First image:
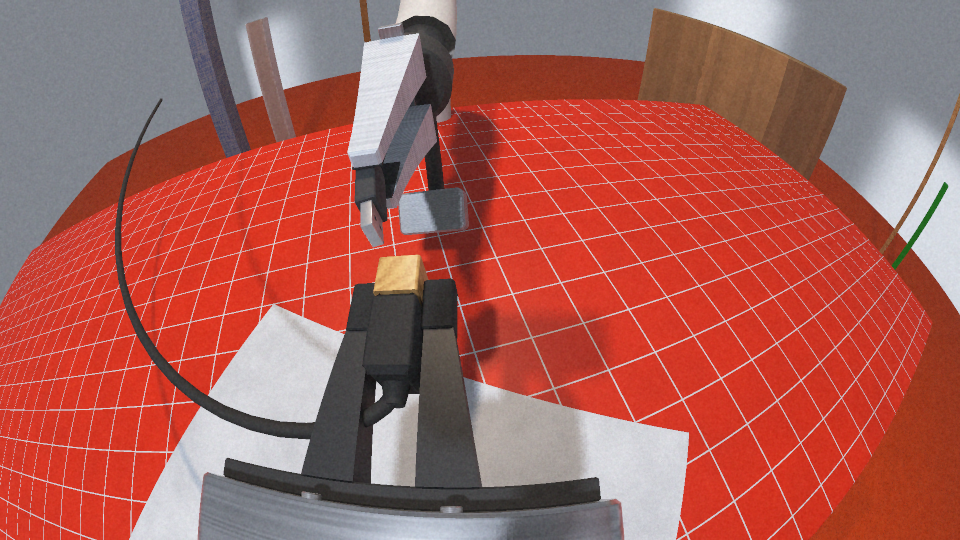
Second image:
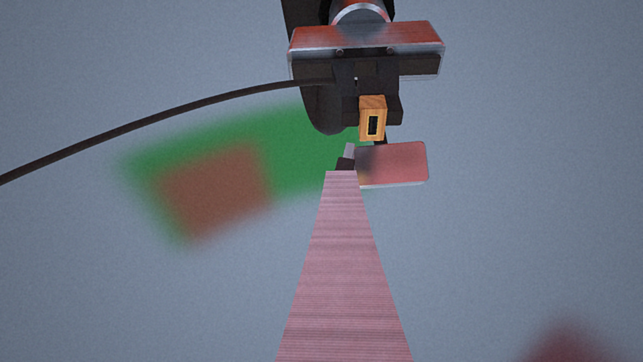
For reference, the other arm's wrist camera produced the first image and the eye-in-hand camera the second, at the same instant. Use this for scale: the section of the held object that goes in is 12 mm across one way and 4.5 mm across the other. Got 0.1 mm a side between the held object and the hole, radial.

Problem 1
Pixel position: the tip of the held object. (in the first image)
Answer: [372, 236]
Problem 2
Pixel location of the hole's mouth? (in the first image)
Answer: [407, 275]
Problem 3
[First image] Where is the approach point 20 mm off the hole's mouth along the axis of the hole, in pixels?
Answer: [412, 231]
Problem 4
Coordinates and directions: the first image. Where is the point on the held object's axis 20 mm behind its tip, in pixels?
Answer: [371, 197]
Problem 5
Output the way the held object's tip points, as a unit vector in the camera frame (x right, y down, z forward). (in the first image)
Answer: [0.22, 0.80, -0.55]
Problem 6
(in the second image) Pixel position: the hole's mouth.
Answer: [372, 125]
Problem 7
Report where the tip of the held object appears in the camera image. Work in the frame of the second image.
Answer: [349, 151]
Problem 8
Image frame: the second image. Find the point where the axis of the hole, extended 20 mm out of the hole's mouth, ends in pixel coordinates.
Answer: [376, 149]
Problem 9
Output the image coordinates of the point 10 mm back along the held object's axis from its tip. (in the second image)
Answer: [346, 164]
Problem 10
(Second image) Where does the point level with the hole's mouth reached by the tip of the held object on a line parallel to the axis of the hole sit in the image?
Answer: [349, 135]
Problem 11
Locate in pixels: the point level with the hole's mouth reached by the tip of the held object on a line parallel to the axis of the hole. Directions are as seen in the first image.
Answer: [365, 265]
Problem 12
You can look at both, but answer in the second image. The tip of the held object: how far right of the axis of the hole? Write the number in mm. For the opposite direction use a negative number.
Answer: -13.1
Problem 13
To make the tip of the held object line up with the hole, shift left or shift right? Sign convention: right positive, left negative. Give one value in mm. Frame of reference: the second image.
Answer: 13.1
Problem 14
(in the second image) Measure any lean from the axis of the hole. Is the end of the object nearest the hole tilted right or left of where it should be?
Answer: right
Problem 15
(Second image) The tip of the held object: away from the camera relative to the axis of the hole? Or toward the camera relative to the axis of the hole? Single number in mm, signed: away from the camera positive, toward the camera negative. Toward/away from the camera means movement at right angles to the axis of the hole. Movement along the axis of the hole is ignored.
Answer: 4.9
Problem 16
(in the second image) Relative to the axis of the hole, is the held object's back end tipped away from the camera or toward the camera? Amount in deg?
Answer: 2 degrees away
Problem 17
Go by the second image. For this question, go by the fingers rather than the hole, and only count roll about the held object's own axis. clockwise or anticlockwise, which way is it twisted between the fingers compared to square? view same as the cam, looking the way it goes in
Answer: clockwise
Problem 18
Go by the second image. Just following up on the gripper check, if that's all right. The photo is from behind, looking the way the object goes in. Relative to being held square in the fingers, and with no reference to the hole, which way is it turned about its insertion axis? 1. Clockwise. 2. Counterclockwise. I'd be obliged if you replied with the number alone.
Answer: 1
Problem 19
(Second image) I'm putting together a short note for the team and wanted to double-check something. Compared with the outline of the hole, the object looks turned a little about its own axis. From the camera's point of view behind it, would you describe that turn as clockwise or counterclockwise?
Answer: Clockwise
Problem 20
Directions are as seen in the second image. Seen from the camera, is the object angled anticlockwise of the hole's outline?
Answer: No
